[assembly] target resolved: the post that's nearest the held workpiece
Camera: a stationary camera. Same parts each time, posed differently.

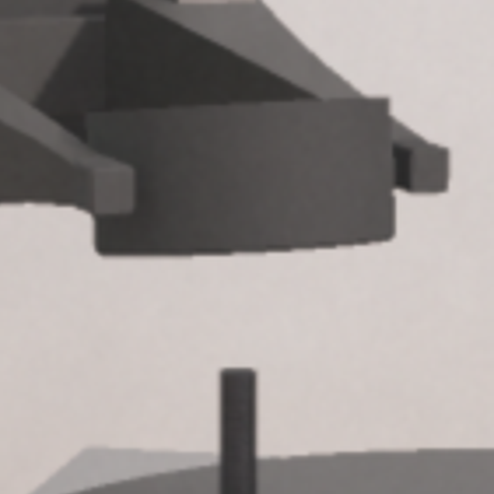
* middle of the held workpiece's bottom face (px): (245, 247)

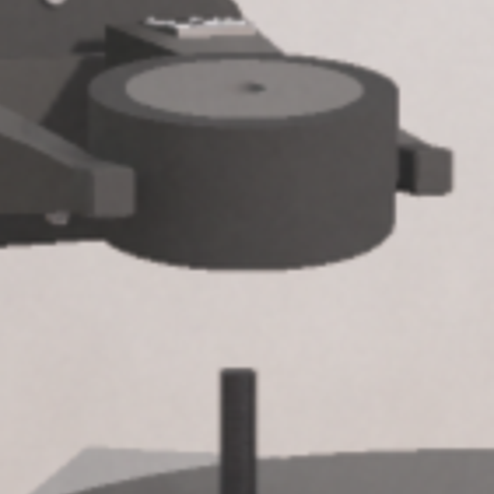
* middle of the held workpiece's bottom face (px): (242, 227)

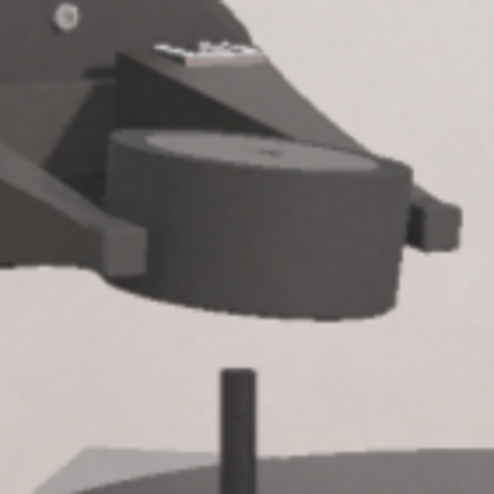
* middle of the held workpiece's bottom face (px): (246, 291)

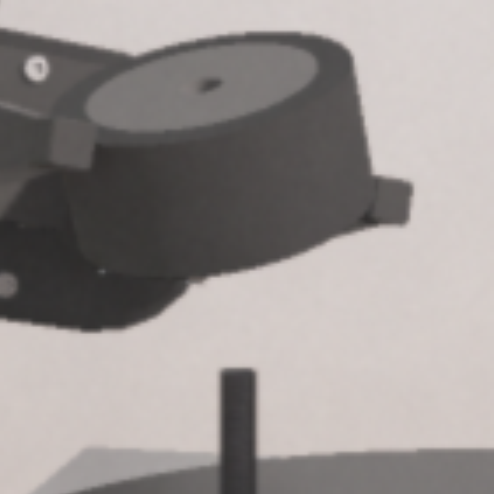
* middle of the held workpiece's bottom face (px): (227, 218)

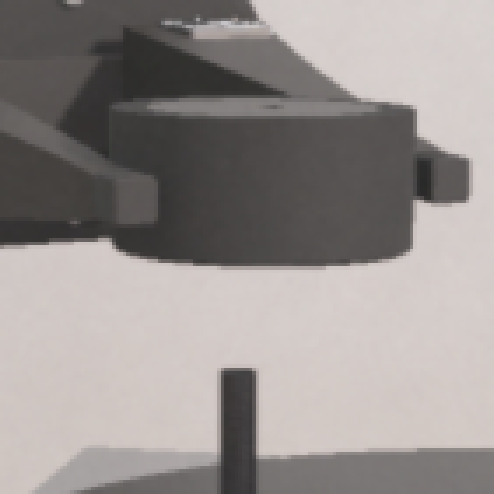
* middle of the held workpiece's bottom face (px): (261, 248)

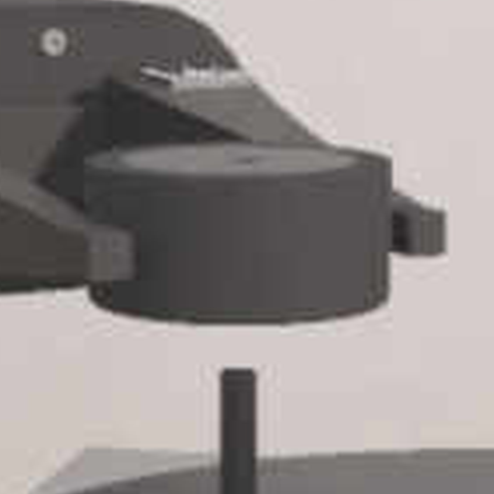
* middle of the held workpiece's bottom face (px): (238, 300)

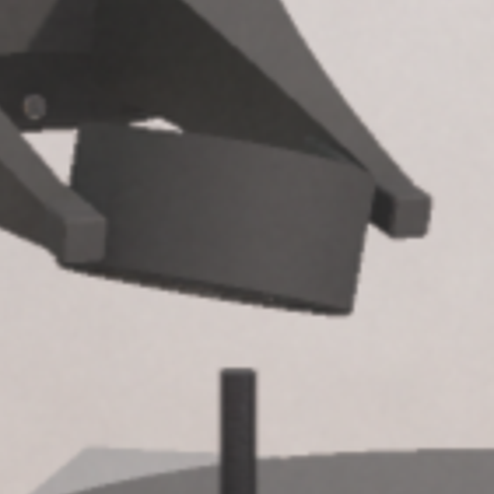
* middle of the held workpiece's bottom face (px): (202, 292)

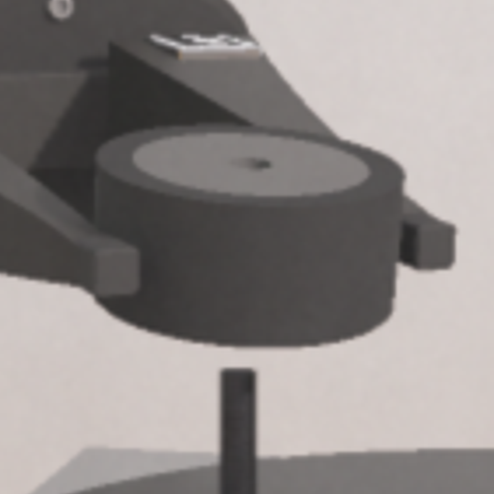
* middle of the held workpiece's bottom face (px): (241, 301)
